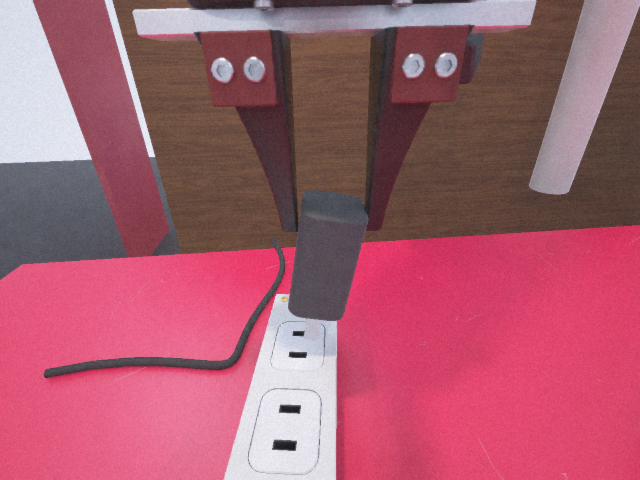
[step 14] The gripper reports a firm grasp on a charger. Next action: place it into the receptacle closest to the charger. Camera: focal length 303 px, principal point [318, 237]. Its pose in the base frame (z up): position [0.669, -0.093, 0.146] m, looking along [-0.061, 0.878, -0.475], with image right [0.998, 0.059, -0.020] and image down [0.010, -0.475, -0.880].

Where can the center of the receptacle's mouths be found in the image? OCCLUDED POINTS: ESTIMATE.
[299, 343]

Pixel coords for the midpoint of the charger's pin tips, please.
[310, 328]

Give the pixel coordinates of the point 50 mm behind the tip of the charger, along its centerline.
[328, 237]

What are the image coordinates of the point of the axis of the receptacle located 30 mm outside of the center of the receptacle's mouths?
[295, 293]

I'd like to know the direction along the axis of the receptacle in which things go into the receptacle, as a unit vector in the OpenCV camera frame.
[0.02, 0.88, 0.47]

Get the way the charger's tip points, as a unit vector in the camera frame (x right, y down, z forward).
[-0.15, 0.86, 0.49]

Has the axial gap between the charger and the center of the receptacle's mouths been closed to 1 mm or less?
No

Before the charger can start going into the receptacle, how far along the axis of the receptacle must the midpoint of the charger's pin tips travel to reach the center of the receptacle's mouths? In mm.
5.6 mm

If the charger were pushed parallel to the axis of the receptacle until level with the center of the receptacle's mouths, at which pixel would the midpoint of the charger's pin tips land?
[311, 337]

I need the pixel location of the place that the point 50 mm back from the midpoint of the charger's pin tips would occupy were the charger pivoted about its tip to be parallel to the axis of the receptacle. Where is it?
[306, 234]

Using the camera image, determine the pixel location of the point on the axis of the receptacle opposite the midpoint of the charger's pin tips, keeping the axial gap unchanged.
[298, 335]

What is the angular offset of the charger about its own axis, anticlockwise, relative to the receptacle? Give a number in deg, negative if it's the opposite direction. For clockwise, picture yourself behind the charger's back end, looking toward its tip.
3

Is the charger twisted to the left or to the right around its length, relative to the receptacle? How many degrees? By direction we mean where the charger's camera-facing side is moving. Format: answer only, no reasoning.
Right, 3 degrees

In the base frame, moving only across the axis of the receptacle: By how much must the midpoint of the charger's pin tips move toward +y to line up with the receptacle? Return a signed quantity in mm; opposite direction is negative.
-4.2

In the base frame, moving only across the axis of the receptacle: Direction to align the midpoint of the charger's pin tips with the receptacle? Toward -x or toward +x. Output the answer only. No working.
-x

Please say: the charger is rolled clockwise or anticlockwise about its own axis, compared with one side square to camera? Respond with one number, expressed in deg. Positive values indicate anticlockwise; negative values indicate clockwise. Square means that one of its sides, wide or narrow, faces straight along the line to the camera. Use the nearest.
6

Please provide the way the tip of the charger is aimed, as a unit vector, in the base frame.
[-0.17, 0.01, -0.99]

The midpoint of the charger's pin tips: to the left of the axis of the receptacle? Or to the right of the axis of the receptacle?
Right

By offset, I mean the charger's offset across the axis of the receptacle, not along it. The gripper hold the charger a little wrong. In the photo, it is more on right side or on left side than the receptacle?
Right side

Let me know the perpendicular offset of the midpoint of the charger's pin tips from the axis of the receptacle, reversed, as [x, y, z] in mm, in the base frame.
[-5.1, -4.2, 0.0]

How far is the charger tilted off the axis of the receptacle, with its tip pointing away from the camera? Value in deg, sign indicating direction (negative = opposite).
2

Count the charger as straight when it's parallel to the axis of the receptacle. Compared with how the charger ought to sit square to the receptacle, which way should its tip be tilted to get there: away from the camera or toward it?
Toward it

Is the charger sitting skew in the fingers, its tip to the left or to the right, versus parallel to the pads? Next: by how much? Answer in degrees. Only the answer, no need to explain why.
Left, 10 degrees

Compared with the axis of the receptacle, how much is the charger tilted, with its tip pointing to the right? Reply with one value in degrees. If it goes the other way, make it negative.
-10

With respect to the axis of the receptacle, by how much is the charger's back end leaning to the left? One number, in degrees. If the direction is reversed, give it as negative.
-10

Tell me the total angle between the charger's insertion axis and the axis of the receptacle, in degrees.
10 degrees
